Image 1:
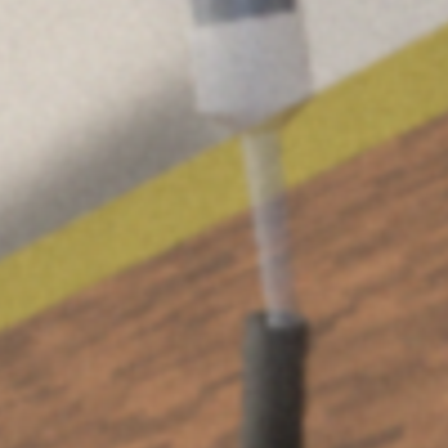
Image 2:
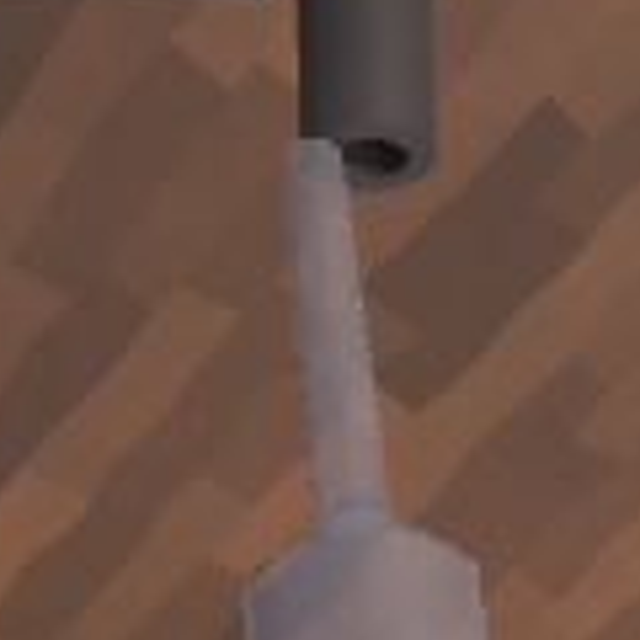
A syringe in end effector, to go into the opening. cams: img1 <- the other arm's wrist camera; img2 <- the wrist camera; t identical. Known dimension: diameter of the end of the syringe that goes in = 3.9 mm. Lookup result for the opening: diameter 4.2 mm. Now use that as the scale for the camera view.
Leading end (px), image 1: (285, 322)
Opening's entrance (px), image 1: (276, 317)
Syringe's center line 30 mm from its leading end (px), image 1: (248, 38)
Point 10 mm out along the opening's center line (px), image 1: (279, 227)
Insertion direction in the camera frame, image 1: [-0.01, 0.99, 0.15]
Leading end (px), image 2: (310, 157)
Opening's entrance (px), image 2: (369, 158)
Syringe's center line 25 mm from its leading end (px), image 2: (363, 619)
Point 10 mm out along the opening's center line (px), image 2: (375, 350)
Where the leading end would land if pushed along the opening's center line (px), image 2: (310, 150)
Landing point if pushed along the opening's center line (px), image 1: (284, 326)
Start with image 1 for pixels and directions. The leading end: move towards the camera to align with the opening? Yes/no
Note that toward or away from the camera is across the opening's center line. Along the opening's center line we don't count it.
No
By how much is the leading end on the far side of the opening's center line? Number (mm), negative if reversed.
-3.0
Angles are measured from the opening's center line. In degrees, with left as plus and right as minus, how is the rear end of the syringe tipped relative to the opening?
+9°
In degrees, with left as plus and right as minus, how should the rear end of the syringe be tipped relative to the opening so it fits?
-9°
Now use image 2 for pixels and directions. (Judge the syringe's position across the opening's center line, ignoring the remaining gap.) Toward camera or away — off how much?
1.0 mm toward the camera.
